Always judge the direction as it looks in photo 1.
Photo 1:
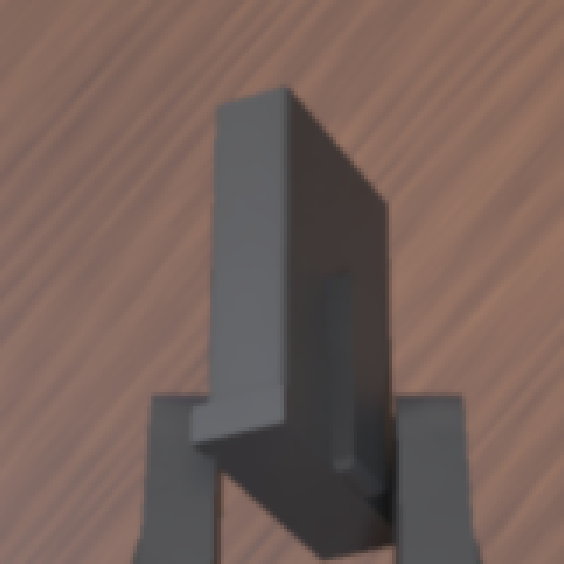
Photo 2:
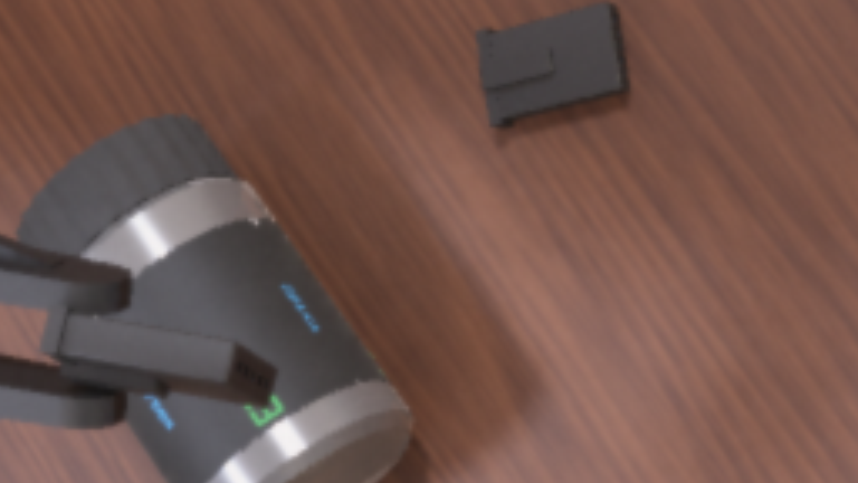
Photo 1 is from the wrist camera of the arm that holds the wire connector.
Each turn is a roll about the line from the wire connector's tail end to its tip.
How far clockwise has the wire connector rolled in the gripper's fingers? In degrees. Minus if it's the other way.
-26
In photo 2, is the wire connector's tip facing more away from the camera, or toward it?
toward
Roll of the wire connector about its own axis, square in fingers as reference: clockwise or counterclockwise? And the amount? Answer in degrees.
26 degrees counterclockwise
